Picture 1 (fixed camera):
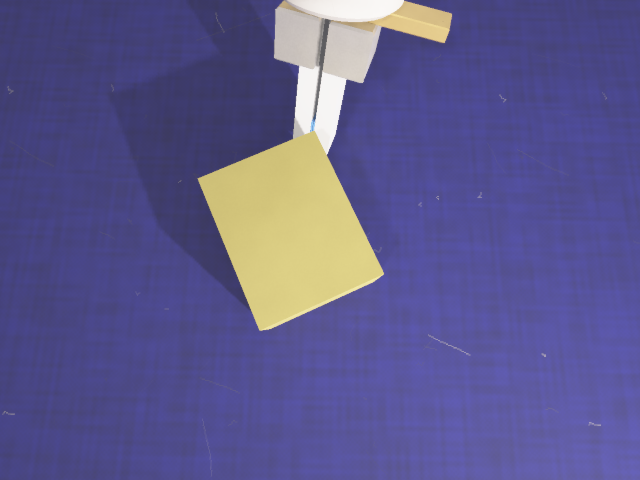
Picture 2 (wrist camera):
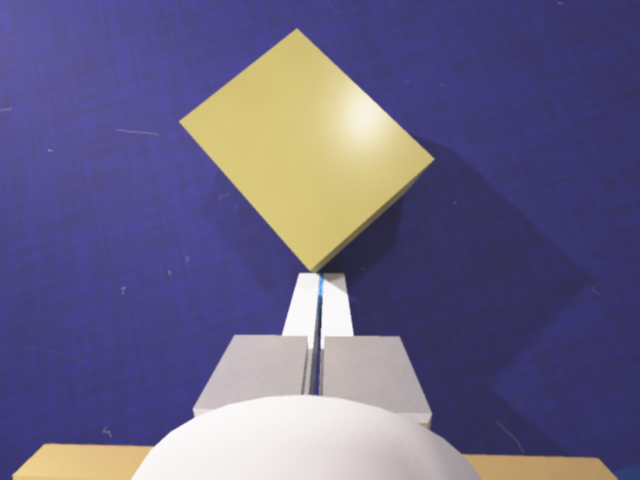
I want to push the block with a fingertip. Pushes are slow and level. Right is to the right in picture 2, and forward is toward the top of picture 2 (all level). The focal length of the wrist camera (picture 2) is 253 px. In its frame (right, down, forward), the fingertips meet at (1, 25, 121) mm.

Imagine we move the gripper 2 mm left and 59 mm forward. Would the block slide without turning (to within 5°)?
Yes
